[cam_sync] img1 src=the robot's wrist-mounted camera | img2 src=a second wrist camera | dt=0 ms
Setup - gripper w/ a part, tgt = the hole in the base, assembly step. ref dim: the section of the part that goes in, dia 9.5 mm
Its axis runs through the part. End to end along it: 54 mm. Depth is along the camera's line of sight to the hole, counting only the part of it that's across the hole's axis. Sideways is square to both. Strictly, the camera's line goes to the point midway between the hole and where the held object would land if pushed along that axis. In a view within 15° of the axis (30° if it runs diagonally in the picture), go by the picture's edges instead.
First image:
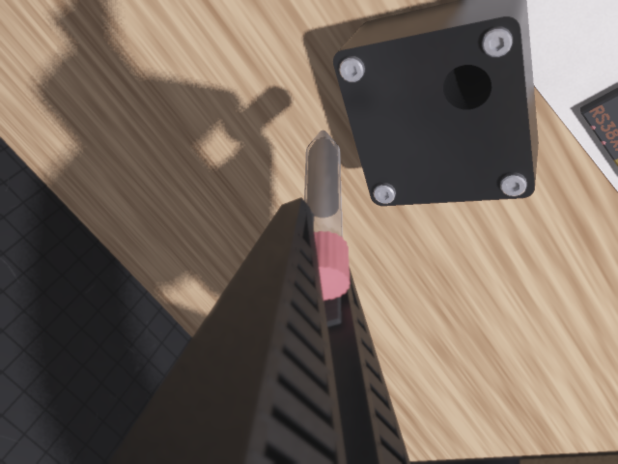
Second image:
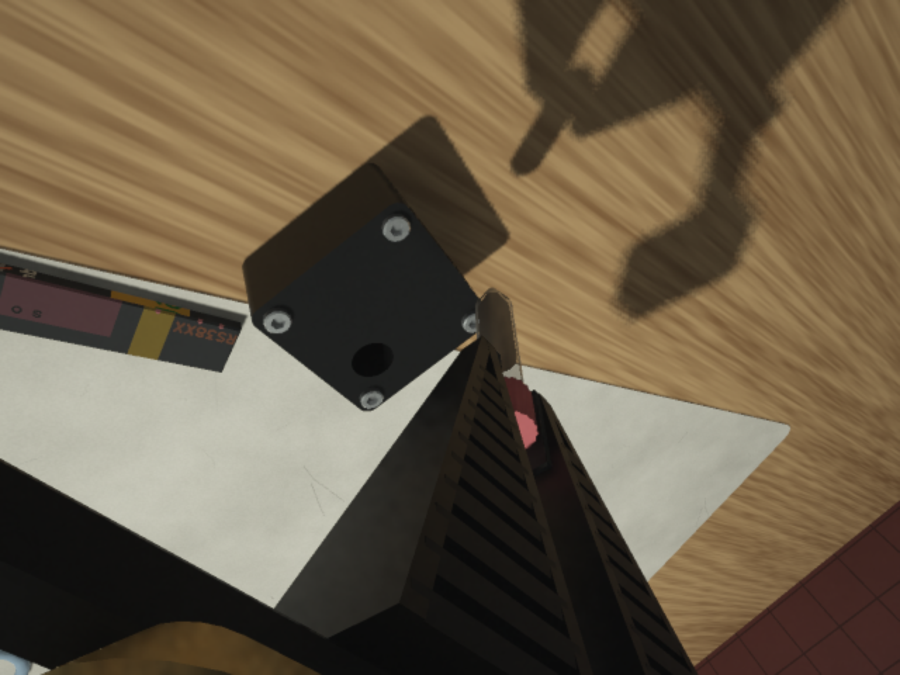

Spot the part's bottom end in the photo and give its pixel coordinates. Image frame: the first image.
(323, 133)
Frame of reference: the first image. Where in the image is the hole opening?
(466, 87)
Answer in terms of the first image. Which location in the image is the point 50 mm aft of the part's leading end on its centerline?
(322, 270)
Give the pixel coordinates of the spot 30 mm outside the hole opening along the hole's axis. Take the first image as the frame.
(448, 140)
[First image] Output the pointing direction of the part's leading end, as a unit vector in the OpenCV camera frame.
[0.02, -0.73, 0.68]
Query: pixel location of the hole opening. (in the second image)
(372, 360)
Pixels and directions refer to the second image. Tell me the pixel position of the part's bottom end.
(491, 291)
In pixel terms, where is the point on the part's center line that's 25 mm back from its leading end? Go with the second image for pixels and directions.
(497, 345)
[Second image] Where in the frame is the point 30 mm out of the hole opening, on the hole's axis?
(402, 432)
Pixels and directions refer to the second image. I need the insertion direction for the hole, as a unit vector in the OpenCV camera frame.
[-0.35, -0.58, 0.73]
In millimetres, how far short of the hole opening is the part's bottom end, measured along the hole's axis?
10.7 mm
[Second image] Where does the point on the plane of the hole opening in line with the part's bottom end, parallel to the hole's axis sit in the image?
(476, 271)
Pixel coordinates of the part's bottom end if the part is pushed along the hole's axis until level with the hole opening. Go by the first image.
(334, 117)
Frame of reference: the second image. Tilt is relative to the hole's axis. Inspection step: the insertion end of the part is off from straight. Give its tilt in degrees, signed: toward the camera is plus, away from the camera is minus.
-12°
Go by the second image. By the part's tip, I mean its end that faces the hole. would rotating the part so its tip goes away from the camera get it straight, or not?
no
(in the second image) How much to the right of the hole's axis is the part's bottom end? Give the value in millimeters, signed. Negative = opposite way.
+38.2
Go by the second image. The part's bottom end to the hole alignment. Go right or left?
left
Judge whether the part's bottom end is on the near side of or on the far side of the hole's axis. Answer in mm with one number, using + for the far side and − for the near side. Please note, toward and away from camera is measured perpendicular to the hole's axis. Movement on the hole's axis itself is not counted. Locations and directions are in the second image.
-9.5
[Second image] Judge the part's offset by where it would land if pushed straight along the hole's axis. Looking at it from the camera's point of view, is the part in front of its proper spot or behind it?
front
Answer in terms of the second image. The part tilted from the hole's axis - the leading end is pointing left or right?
right
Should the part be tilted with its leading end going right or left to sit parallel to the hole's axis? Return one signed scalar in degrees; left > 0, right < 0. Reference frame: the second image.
+18
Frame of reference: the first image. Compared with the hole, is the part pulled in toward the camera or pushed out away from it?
Pushed out
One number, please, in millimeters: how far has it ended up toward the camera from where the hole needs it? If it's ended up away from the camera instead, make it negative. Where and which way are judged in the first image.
-27.3 mm
